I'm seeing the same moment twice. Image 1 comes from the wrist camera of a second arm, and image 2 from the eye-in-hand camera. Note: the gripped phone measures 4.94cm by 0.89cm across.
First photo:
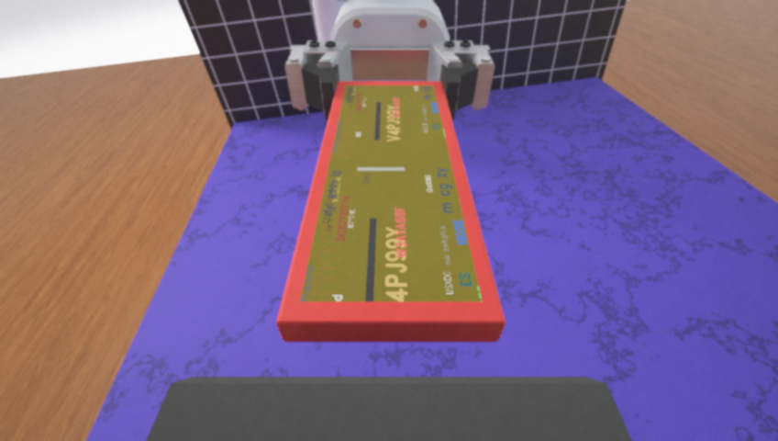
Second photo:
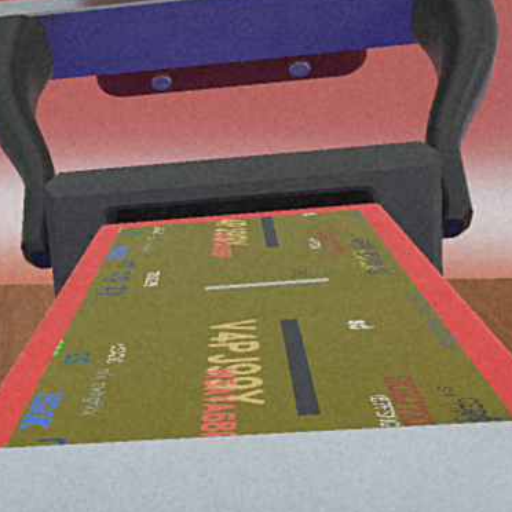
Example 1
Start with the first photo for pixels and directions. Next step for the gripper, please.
It's lined up and straight, so guide it straight in.
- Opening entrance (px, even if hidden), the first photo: (391, 395)
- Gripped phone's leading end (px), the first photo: (390, 332)
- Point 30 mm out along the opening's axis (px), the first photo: (390, 273)
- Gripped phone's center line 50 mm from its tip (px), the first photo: (390, 191)
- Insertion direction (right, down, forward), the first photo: [0.00, 0.68, -0.73]
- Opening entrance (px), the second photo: (238, 226)
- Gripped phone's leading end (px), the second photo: (239, 238)
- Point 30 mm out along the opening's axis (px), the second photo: (240, 257)
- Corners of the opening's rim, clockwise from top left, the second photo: (104, 211), (373, 189), (375, 240), (109, 260)
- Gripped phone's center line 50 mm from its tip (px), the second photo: (243, 307)
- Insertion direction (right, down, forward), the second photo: [0.11, -0.27, 0.96]
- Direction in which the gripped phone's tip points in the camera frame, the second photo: [0.11, -0.27, 0.96]
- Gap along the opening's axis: 13 mm
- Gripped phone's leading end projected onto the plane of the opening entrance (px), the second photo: (238, 226)
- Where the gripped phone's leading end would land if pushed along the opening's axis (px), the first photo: (391, 395)
